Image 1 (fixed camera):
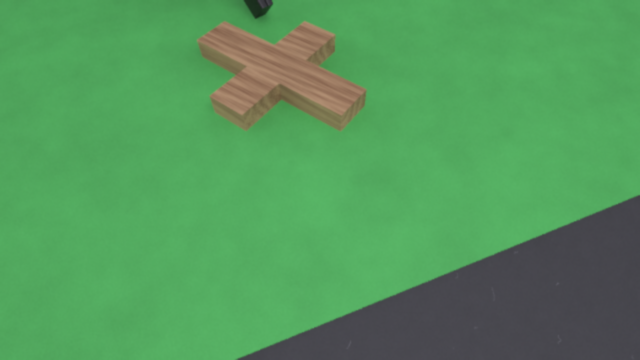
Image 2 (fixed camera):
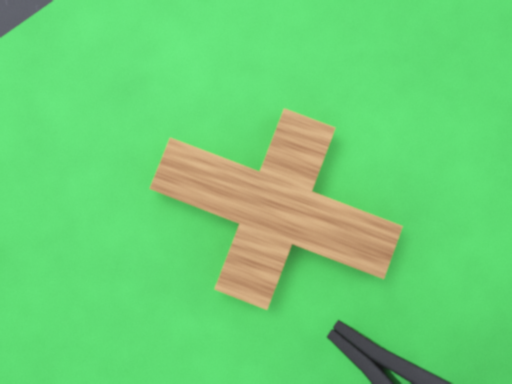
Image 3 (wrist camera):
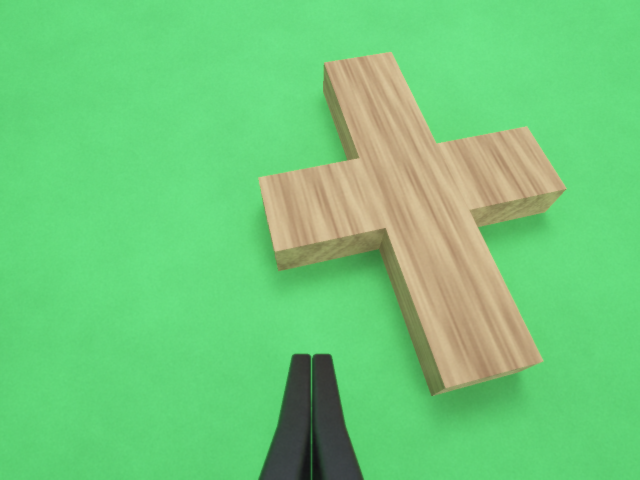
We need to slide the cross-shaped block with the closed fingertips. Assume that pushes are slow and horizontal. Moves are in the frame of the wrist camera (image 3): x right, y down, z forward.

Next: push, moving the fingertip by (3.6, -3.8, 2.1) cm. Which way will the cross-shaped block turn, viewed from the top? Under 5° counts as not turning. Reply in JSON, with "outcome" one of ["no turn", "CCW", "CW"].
{"outcome": "CCW"}

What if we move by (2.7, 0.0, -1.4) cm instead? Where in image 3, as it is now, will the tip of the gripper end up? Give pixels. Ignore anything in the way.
(417, 408)

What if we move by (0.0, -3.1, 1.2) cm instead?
(312, 275)

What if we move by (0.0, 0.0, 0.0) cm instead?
(311, 388)

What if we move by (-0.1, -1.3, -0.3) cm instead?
(306, 346)
